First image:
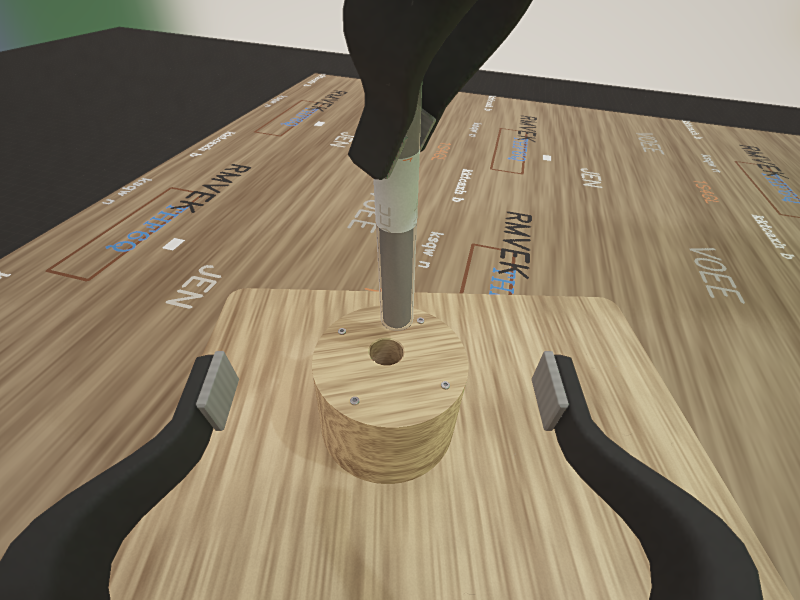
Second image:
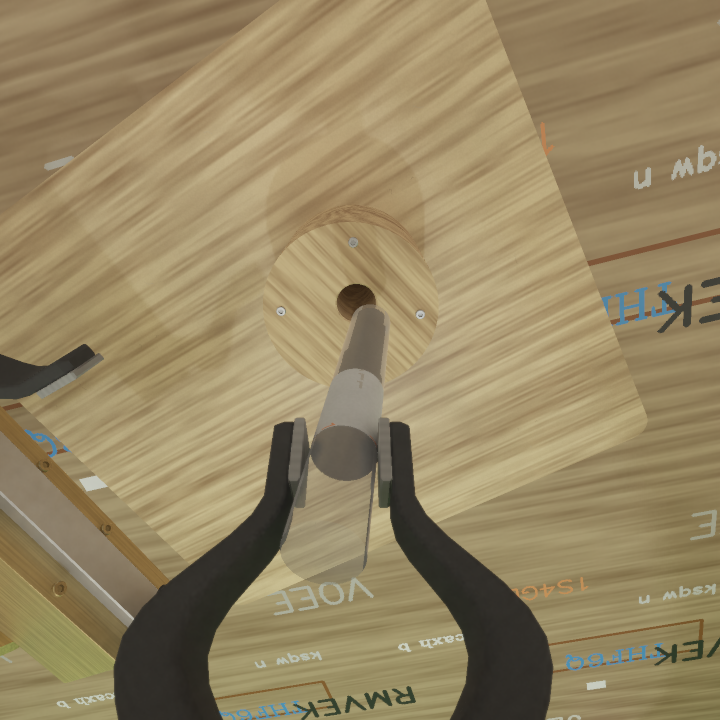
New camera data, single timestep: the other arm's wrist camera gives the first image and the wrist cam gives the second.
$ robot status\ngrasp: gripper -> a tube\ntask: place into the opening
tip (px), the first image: (396, 319)
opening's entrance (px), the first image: (386, 351)
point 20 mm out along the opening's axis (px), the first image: (387, 322)
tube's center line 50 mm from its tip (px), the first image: (396, 233)
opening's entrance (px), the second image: (356, 303)
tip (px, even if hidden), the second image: (370, 322)
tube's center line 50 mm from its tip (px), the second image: (358, 382)
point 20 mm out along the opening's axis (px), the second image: (355, 320)
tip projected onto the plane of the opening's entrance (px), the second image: (370, 307)
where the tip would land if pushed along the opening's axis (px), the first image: (395, 345)

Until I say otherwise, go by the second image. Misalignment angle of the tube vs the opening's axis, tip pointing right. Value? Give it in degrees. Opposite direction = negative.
+5.4

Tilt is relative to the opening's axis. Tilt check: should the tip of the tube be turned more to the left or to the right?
left

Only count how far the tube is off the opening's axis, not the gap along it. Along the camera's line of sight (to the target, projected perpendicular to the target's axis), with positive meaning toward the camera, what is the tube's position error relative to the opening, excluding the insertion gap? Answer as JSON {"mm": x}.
{"mm": -1.8}

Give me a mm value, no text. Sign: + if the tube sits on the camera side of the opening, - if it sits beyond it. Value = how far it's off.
-1.8
